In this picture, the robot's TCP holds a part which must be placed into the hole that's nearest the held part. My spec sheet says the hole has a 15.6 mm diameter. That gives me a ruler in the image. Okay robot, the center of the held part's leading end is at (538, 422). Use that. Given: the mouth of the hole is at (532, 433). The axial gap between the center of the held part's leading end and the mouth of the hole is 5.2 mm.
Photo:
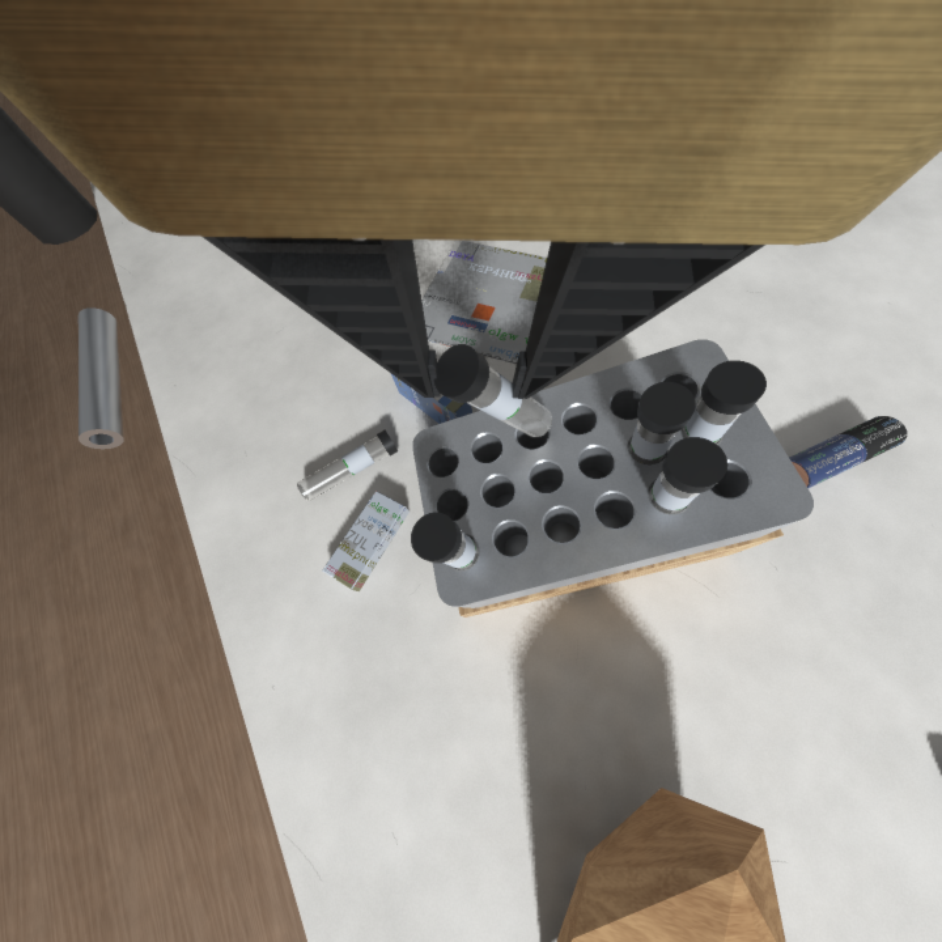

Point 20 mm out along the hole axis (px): (527, 414)

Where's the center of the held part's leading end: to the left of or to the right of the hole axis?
Right

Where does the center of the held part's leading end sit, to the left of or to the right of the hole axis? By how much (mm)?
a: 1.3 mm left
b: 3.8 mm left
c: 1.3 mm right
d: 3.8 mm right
d
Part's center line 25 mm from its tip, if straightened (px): (533, 394)
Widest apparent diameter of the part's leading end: 29 px
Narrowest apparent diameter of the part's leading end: 25 px

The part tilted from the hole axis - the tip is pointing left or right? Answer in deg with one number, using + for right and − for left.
19.8

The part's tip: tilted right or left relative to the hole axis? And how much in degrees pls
Right, 19.8°
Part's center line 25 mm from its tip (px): (514, 407)
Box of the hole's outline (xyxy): [516, 419, 548, 448]
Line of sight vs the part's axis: 27.5°
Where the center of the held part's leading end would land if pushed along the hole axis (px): (539, 427)

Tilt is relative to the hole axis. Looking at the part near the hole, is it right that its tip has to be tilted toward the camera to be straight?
Yes

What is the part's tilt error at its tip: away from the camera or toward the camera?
The tip is off by 7.7° away from the camera.

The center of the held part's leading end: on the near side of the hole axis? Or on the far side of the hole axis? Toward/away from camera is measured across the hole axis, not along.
Far side

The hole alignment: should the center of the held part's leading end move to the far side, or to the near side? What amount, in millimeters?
Near side, 2.8 mm
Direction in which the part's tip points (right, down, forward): [0.54, 0.14, 0.83]
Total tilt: 21.1°
